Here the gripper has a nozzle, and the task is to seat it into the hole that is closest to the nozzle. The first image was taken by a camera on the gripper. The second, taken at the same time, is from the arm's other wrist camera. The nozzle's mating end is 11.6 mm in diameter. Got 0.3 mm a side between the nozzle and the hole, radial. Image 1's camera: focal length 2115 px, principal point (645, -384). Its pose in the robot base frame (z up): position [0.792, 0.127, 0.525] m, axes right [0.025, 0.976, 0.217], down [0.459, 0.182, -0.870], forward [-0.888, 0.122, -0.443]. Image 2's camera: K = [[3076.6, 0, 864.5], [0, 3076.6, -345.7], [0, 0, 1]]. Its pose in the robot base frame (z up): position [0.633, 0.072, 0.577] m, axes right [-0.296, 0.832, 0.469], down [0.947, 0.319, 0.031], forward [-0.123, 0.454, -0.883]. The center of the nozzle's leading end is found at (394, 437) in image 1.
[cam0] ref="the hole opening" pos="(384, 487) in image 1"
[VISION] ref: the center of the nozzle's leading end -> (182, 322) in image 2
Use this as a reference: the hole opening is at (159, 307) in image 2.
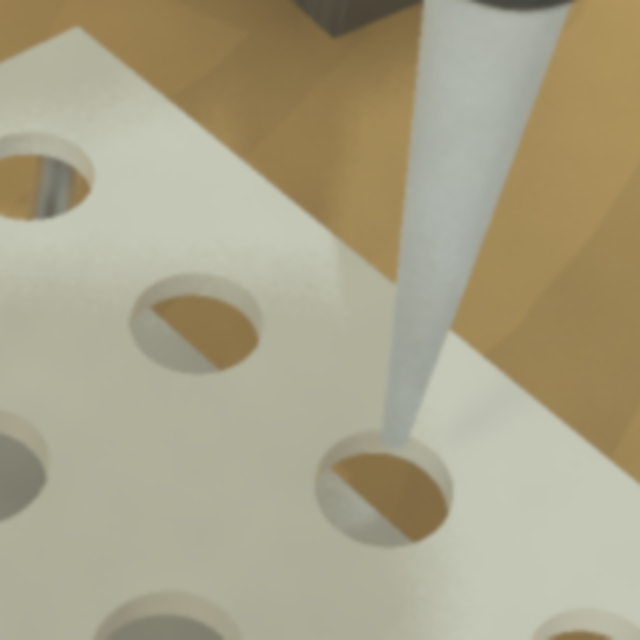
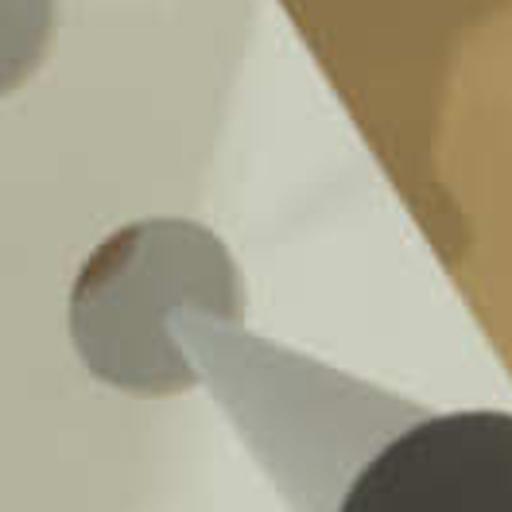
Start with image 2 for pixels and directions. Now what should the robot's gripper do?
It's lined up and straight, so push it straight in.
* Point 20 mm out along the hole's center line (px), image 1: (423, 321)
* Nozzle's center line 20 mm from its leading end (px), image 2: (273, 396)
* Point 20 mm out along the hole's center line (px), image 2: (245, 378)
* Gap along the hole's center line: 6 mm
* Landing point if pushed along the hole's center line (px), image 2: (159, 303)
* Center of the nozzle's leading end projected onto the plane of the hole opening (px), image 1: (383, 484)
